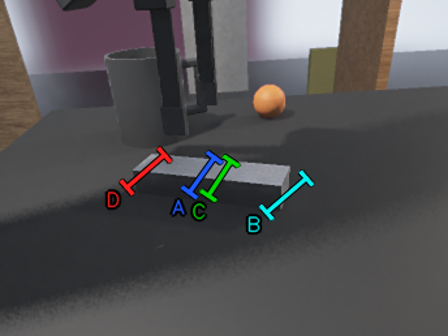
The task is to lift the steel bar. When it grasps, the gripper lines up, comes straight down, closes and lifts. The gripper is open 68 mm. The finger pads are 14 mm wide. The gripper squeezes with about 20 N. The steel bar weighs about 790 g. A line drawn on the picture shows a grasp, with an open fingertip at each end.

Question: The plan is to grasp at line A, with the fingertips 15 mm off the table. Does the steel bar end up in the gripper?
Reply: Yes.
